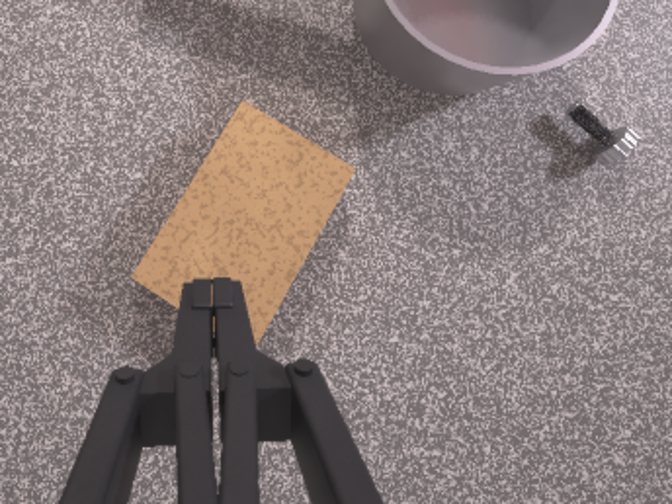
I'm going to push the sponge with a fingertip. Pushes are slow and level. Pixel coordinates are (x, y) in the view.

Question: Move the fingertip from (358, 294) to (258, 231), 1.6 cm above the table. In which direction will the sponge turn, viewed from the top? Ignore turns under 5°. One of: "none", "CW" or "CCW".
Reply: none

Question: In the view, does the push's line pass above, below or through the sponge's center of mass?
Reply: Through it

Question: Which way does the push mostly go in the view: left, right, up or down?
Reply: left
